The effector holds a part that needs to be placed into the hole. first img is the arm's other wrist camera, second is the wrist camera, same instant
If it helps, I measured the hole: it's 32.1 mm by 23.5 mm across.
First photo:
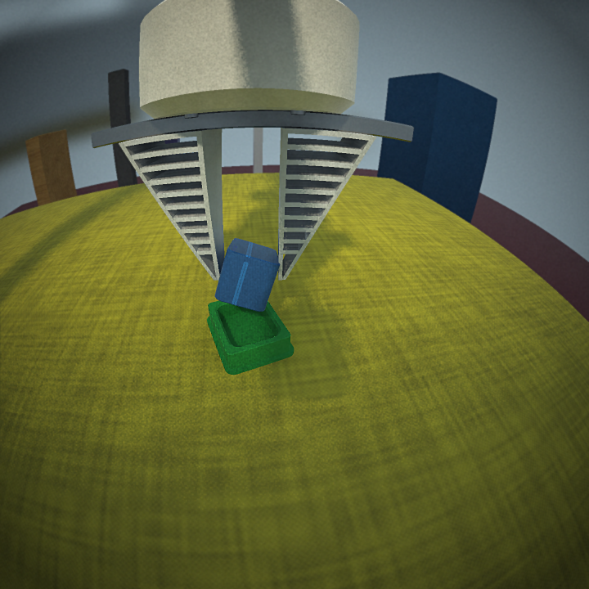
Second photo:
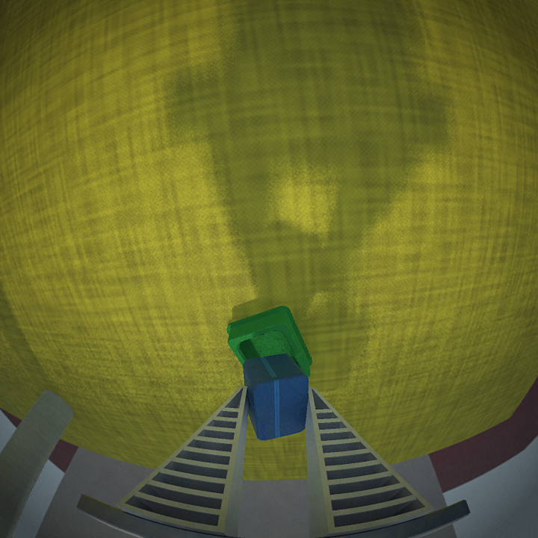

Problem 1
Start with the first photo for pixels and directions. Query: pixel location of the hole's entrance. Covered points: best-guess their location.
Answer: (246, 318)
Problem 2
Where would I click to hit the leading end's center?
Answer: (241, 293)
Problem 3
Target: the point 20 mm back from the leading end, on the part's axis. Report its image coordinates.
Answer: (254, 252)
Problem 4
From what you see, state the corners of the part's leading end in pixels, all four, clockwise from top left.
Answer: (223, 277), (262, 289), (263, 313), (214, 299)
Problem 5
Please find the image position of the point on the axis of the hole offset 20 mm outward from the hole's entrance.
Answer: (243, 284)
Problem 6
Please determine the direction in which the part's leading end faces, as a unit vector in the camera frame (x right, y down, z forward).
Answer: [-0.33, 0.89, 0.31]
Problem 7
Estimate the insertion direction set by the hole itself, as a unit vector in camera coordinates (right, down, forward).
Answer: [-0.04, 0.80, 0.60]
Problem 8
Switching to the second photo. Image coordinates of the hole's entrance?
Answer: (270, 360)
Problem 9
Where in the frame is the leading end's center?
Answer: (267, 384)
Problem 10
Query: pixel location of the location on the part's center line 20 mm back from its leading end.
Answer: (281, 409)
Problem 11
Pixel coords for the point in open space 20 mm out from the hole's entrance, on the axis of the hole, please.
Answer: (269, 390)
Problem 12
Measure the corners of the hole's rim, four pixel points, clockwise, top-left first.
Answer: (235, 344), (281, 330), (302, 374), (262, 385)
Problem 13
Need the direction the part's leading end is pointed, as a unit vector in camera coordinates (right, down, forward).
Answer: [-0.27, -0.12, 0.96]
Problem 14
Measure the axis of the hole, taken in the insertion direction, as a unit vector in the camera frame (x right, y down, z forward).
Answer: [0.03, -0.39, 0.92]
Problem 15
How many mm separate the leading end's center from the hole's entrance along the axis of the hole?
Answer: 16 mm
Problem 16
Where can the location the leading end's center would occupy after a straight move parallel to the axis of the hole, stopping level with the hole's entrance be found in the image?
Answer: (268, 361)
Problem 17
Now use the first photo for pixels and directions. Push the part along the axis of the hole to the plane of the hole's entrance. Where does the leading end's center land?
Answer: (243, 319)
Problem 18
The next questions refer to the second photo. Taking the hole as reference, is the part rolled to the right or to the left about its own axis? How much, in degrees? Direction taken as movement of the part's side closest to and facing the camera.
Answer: right, 23°
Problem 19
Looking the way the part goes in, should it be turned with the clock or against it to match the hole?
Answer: Against it
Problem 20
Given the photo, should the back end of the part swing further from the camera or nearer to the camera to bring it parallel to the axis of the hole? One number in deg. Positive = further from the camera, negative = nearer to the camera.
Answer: 17
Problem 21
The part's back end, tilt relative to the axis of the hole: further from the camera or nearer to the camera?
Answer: nearer
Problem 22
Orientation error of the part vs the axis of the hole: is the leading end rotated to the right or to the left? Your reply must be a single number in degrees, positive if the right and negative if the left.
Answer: -17
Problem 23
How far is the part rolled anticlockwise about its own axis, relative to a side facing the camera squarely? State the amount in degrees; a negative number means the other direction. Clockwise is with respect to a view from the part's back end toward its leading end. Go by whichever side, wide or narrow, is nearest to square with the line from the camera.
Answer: -22
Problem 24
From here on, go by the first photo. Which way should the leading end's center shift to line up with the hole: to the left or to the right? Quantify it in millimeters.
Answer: right, 1 mm
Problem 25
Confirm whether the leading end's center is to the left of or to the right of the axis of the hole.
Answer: left
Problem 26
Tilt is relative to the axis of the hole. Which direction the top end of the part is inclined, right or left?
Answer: It is inclined to the right.
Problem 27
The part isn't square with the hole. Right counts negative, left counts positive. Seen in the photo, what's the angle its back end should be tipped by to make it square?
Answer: 20°
